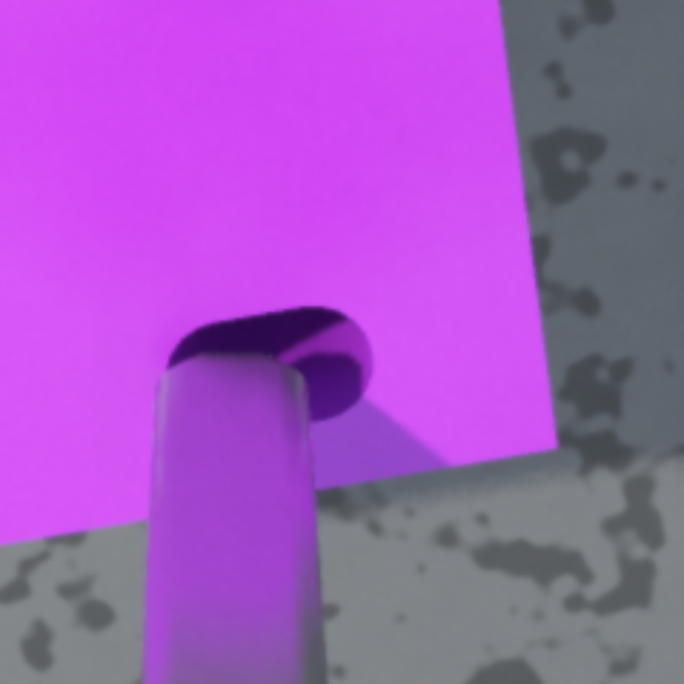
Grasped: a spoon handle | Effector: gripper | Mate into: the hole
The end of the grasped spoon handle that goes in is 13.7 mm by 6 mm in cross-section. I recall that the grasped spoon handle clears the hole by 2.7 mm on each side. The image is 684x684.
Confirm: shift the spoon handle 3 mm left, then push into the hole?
Not yet. That move goes the wrong way. Swing the spoon handle's tail end 8° closer to the camera, pivoting on its leading end. Turn it 11° counterclockwise, as seen from its tail end. Move the spoon handle 3 mm right. Then push it straight in.
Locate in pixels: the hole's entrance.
(269, 371)
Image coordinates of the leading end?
(231, 370)
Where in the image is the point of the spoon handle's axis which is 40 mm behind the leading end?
(234, 642)
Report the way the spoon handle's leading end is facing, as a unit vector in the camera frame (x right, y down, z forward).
[-0.01, -0.56, 0.83]
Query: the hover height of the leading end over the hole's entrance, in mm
1 mm
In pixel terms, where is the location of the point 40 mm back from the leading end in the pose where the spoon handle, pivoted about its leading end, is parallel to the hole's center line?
(236, 580)
